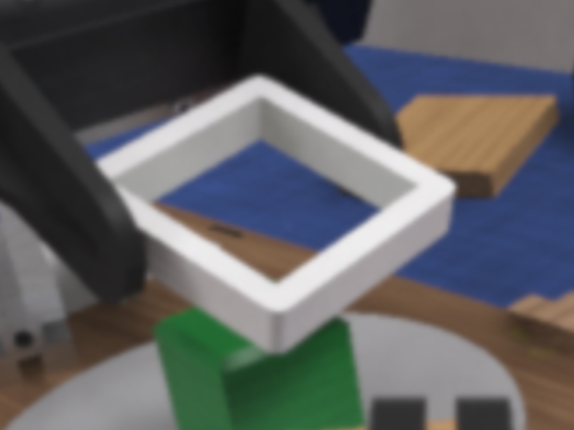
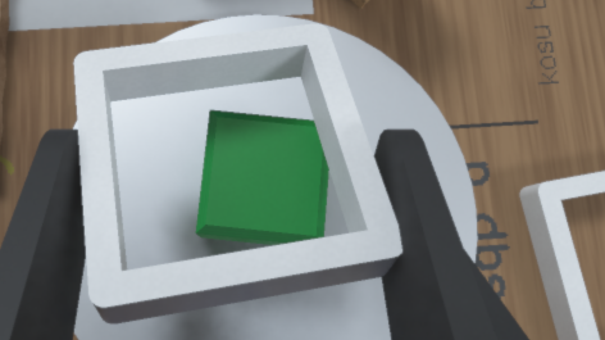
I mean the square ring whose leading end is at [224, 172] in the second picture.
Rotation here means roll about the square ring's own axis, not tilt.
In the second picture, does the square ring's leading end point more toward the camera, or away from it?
away
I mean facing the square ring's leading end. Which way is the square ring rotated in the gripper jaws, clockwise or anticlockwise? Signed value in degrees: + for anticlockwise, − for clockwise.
-11
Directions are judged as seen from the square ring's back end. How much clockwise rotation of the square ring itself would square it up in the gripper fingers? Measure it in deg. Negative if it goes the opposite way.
+11
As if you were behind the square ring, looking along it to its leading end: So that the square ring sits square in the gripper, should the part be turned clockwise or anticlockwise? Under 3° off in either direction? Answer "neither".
clockwise
